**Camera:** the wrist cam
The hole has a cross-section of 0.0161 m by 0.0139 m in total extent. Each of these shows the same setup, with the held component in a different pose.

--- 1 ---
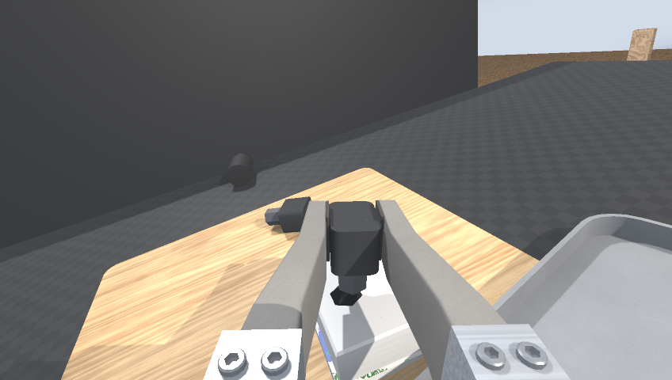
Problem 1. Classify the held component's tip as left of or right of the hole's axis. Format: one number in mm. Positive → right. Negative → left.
+3.4
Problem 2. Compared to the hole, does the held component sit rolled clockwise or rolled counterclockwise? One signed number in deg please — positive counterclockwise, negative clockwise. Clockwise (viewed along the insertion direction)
-16.7
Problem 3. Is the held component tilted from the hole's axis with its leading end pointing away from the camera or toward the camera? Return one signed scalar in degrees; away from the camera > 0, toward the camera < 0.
-1.7
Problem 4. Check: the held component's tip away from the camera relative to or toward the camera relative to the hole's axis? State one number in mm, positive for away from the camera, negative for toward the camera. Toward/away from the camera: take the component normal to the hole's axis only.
-2.3
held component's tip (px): (351, 284)

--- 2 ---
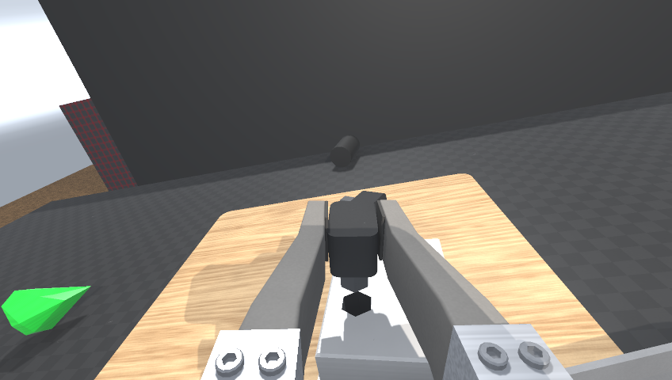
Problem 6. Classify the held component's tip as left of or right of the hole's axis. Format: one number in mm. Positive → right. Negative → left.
+0.2
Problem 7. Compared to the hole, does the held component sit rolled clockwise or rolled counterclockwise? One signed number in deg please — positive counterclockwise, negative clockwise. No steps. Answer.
+4.8
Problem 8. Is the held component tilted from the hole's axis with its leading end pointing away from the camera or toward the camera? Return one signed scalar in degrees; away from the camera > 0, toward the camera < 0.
+2.4
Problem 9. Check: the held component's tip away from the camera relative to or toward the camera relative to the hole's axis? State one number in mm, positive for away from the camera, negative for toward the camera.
+1.6
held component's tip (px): (354, 281)

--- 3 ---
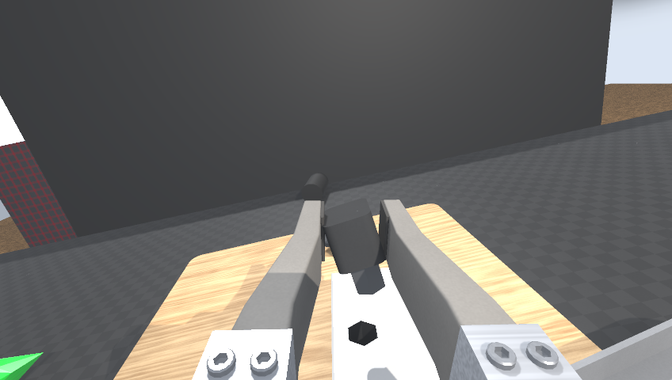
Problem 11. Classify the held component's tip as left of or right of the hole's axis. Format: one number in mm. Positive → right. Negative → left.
+5.8
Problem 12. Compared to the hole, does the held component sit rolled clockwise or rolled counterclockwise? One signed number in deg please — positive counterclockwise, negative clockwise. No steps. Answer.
0.0
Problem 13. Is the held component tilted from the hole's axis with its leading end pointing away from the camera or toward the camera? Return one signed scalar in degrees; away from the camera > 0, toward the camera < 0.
-7.2
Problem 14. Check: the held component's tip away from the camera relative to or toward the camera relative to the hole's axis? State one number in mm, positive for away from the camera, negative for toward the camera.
-3.8
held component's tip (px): (371, 286)
